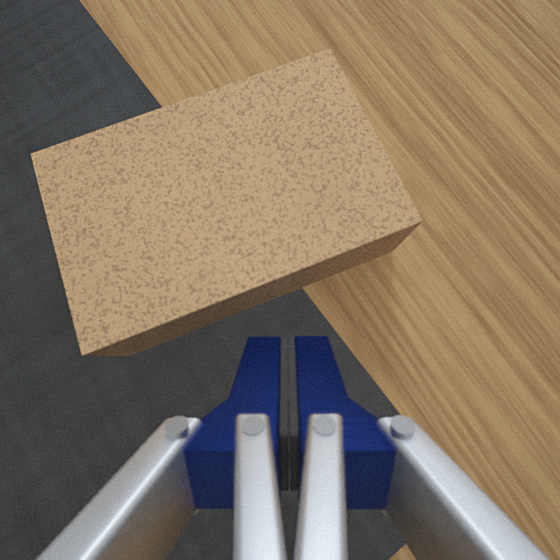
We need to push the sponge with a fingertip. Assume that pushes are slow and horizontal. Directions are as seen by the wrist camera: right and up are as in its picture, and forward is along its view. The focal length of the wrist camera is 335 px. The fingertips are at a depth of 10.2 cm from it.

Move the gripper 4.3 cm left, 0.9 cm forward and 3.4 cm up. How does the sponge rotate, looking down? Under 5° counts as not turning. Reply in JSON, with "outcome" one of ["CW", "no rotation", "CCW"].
{"outcome": "CW"}
